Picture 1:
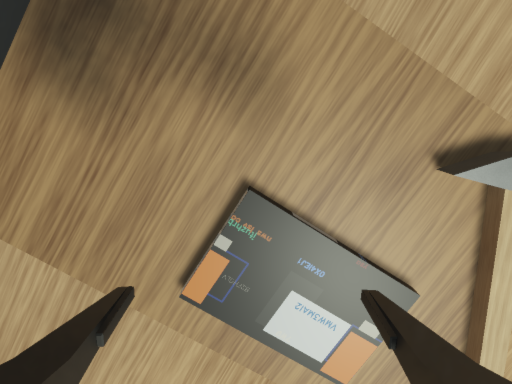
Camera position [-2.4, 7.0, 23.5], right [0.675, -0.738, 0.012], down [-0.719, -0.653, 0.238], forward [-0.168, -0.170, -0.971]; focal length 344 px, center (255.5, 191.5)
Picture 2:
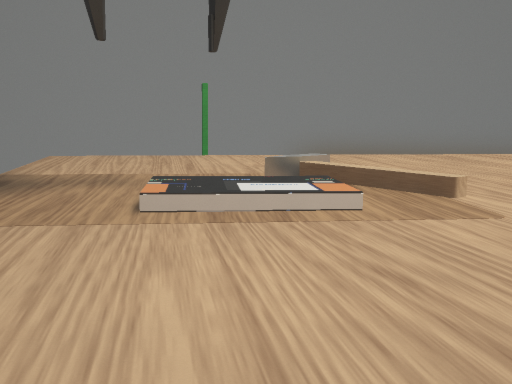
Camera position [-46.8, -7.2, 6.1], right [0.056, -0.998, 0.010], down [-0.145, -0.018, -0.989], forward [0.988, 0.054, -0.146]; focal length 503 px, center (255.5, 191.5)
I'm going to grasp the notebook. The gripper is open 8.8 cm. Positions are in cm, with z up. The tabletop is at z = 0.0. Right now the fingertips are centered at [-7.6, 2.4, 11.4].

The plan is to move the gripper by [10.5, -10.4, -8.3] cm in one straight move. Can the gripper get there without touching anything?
Yes
